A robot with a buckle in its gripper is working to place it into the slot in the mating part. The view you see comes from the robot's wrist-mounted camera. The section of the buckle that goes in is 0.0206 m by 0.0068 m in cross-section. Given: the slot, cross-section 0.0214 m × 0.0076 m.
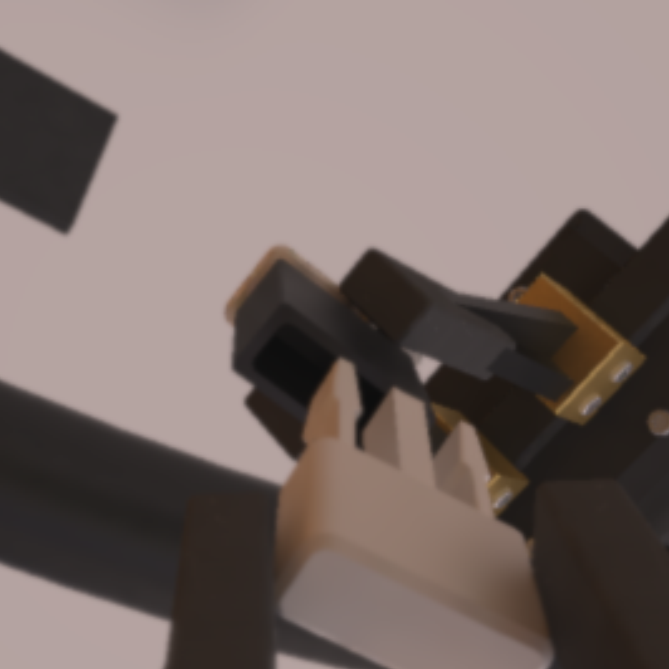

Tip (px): (393, 415)
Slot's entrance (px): (334, 393)
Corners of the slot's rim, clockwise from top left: (285, 318), (420, 419), (381, 463), (247, 365)
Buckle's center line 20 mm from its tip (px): (400, 504)
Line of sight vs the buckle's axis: 27.3°
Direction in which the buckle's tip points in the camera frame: [0.08, -0.43, 0.90]
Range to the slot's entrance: 13.6 cm
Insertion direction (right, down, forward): [0.01, -0.34, 0.94]
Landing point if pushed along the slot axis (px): (387, 399)
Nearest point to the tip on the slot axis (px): (337, 408)
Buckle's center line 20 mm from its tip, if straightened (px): (415, 487)
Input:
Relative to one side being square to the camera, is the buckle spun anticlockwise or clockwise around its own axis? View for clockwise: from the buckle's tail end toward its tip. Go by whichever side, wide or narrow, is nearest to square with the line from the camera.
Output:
Clockwise
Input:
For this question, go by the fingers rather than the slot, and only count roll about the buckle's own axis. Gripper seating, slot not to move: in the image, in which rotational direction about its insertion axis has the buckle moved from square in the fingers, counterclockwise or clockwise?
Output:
Clockwise
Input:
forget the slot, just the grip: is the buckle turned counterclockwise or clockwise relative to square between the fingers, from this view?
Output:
clockwise
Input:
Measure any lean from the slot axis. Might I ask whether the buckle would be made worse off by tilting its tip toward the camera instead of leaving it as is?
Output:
Yes
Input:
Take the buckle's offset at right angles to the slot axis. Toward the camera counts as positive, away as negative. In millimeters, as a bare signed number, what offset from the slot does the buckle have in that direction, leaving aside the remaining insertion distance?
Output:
-2.6
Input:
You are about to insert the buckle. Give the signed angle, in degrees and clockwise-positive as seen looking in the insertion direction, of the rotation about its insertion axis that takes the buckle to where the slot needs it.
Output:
+9.6°
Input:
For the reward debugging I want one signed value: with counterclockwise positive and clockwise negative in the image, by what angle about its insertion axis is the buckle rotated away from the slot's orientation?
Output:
9.6°
